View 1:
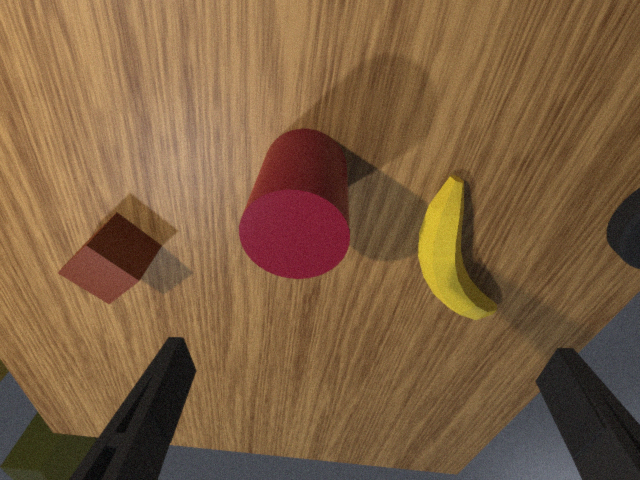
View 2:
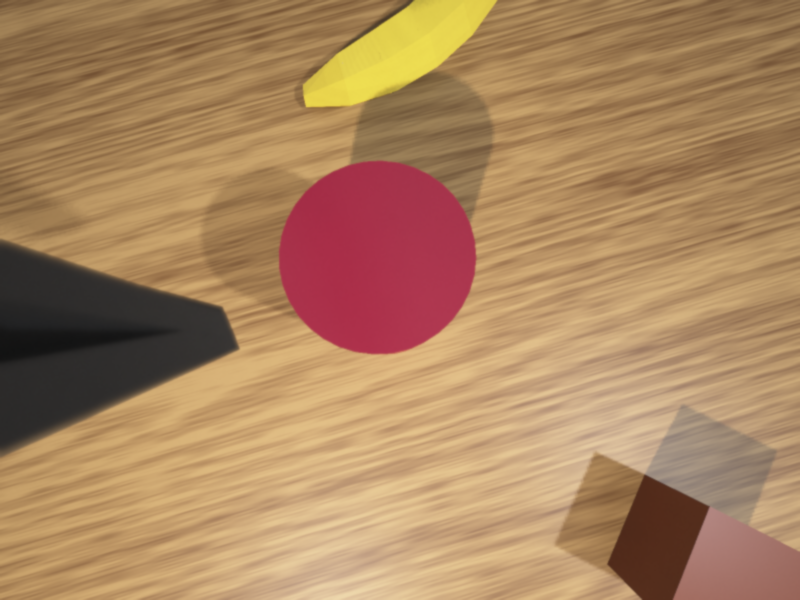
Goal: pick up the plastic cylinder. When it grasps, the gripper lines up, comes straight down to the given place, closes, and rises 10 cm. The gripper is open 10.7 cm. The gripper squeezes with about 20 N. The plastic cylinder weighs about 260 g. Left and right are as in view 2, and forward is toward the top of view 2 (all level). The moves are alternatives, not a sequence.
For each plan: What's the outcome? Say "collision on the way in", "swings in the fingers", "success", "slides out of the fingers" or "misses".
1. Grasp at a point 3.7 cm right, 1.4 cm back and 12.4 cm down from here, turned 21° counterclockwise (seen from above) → success
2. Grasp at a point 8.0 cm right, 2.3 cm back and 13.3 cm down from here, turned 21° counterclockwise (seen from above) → collision on the way in
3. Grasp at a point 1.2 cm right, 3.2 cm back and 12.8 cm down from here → slides out of the fingers
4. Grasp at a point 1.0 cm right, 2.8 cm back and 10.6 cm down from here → slides out of the fingers
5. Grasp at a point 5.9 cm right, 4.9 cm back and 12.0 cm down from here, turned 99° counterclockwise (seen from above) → slides out of the fingers
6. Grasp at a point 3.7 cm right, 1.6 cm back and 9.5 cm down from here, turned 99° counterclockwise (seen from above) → misses
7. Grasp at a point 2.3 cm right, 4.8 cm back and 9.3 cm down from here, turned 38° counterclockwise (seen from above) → misses
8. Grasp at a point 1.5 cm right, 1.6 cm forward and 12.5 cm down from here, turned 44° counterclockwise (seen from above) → collision on the way in
